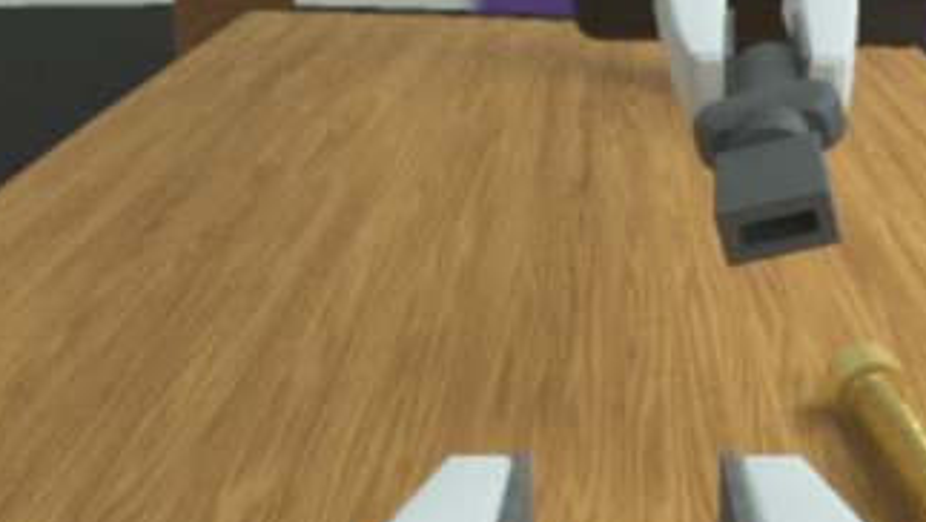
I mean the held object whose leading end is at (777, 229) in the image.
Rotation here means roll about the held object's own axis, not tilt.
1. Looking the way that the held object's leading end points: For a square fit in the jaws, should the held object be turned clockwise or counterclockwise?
counterclockwise
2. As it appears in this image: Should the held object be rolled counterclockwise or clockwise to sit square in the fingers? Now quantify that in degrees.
clockwise, 16 degrees
